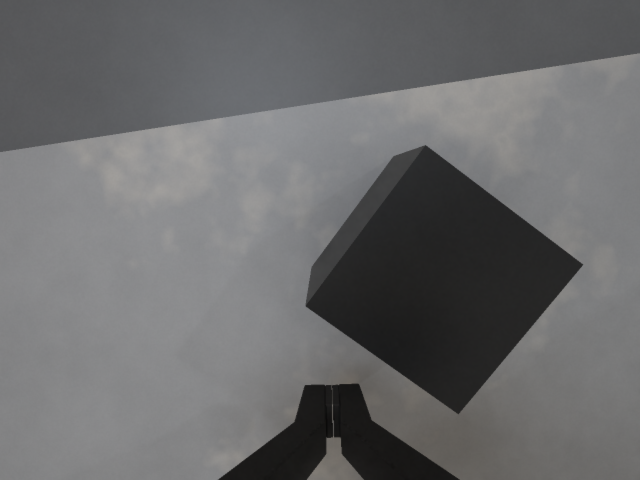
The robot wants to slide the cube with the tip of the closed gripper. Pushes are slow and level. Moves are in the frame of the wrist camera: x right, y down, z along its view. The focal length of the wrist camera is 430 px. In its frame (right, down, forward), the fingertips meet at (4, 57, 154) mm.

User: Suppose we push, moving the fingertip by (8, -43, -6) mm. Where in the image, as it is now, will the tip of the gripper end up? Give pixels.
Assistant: (354, 281)

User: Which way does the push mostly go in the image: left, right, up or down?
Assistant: up

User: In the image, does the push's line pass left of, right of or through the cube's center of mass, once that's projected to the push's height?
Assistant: Left of it

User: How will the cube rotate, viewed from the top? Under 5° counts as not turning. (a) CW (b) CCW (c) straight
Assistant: a

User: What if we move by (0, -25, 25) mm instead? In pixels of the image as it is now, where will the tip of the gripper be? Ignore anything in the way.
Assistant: (330, 317)

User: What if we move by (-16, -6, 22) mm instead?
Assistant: (291, 365)

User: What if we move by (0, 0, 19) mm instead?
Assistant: (331, 382)
